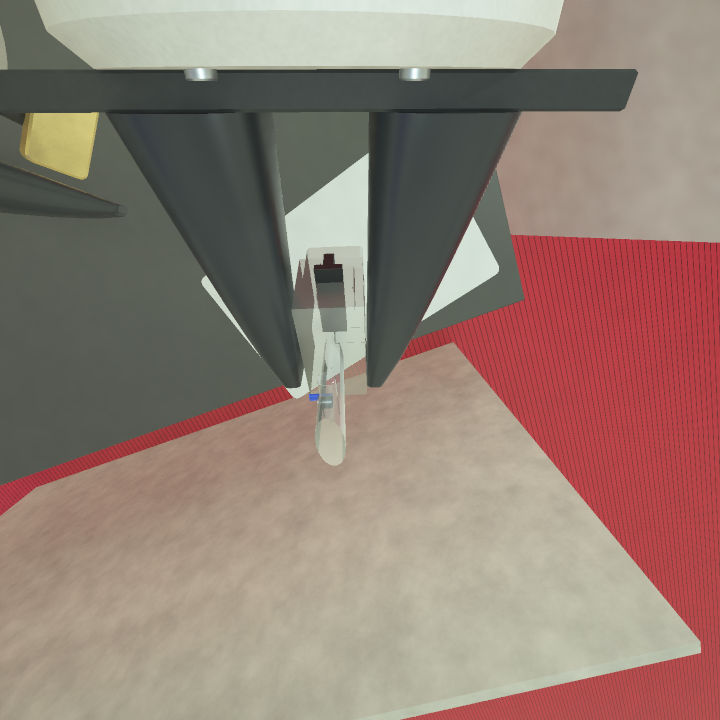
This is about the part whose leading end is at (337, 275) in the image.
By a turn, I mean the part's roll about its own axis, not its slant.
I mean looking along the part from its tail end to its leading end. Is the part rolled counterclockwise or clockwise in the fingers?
counterclockwise

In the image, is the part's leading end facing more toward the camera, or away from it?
away
